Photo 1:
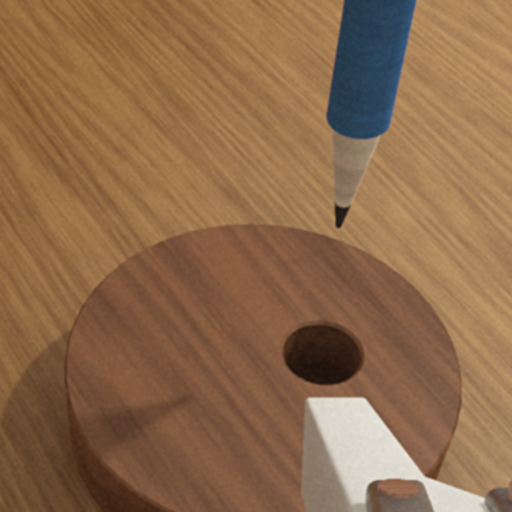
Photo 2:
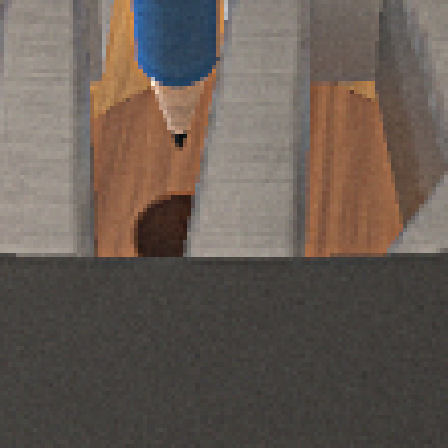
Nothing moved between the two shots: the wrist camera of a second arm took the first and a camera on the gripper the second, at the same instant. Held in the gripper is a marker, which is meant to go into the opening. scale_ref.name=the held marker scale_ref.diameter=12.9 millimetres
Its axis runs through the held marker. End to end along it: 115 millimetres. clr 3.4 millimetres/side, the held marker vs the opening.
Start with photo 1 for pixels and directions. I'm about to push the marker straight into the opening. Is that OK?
Yes. It's lined up and straight, so push it straight in.
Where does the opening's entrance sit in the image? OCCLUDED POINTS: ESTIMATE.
[322, 352]
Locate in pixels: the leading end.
[338, 226]
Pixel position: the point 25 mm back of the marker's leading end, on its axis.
[354, 138]
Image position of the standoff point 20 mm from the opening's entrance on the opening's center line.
[332, 299]
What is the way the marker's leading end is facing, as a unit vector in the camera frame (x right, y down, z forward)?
[0.00, 0.63, 0.78]
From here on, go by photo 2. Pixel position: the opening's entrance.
[183, 234]
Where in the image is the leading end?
[180, 145]
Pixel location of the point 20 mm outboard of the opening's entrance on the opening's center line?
[182, 190]
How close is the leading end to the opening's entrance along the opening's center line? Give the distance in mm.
42 mm
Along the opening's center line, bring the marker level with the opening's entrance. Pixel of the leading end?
[182, 244]
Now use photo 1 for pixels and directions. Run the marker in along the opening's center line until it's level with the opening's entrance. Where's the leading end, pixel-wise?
[315, 346]
